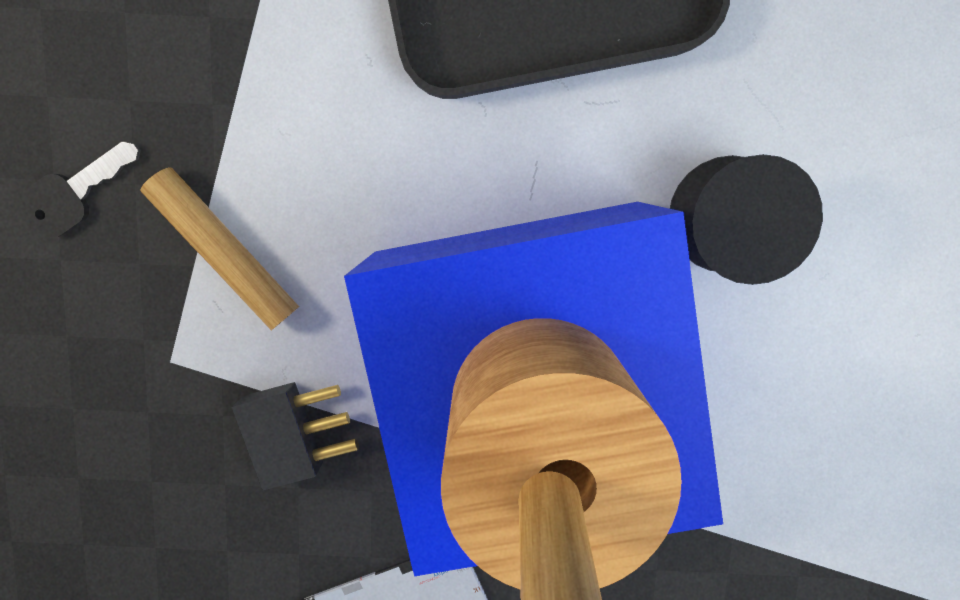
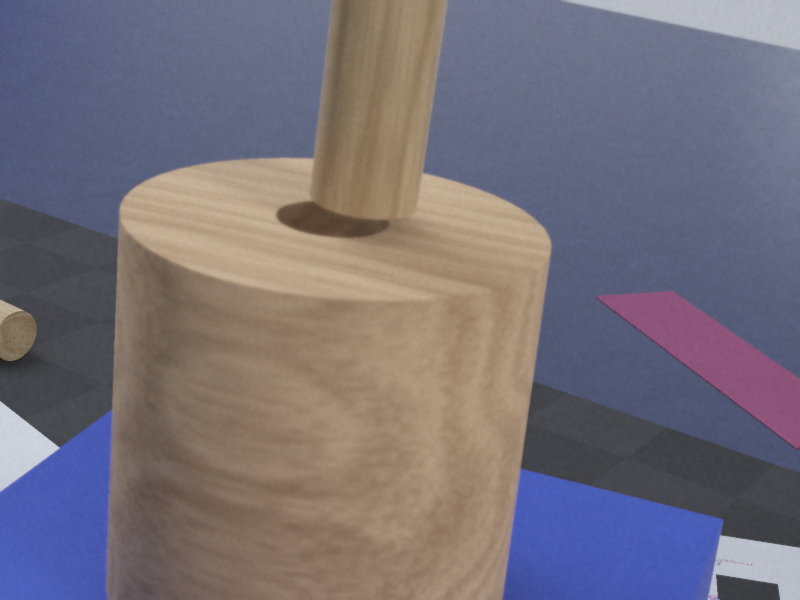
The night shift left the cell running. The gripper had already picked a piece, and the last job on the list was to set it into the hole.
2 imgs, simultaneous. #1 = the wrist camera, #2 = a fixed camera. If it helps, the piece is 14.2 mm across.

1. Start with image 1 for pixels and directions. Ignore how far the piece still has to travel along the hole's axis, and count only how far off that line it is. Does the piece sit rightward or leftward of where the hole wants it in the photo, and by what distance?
Leftward, 4.0 mm
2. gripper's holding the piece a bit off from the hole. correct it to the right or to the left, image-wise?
to the right
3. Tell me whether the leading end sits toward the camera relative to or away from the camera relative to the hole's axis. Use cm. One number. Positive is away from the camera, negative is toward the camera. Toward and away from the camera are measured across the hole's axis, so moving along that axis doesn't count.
0.01
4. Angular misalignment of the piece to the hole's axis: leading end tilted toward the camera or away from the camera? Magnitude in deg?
1° away
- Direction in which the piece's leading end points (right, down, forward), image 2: [-0.13, 0.92, 0.38]
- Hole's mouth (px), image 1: (564, 489)
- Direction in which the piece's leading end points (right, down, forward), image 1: [0.05, -0.20, 0.98]
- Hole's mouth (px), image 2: (332, 218)
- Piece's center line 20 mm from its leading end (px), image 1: (555, 548)
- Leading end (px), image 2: (363, 200)
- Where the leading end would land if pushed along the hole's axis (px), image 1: (548, 493)
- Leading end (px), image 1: (549, 500)
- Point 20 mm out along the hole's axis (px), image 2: (345, 70)
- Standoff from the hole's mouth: 0.33 cm
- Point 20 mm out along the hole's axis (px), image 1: (576, 535)
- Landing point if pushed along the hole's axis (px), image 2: (361, 224)
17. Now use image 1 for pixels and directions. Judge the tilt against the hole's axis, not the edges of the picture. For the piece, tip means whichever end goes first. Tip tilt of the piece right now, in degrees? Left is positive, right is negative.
-2°
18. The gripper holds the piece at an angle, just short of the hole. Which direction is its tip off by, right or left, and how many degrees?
Right, 2 degrees
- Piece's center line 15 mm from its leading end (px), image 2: (378, 89)
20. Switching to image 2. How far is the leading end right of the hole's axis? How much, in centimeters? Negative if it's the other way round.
0.39
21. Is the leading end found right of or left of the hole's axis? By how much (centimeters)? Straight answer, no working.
0.39 cm right
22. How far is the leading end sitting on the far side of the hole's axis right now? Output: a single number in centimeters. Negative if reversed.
-0.12
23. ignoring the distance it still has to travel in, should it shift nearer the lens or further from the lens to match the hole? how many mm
further from the lens, 1.2 mm
